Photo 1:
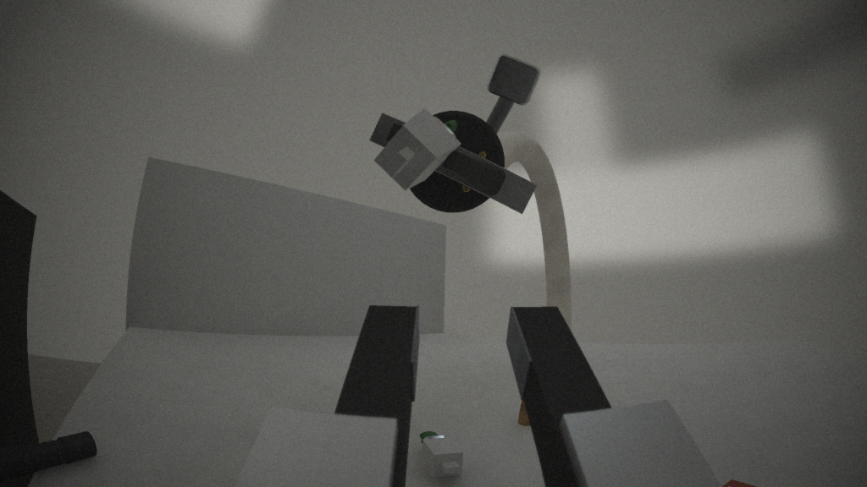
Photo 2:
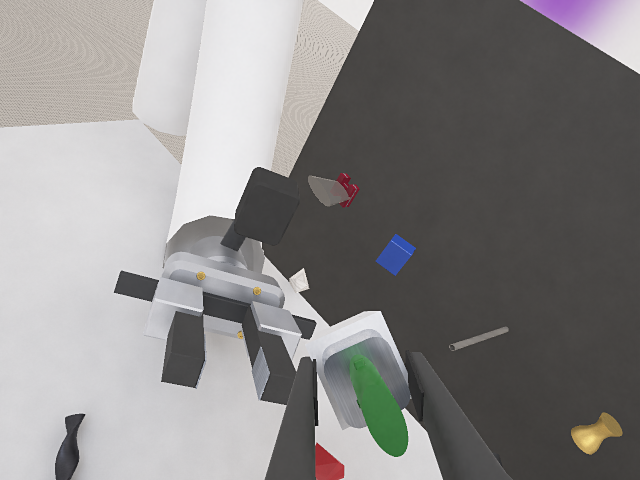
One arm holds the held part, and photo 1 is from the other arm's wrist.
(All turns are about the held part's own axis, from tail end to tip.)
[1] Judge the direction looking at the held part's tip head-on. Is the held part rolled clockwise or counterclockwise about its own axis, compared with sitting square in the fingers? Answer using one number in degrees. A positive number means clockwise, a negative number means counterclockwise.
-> 21
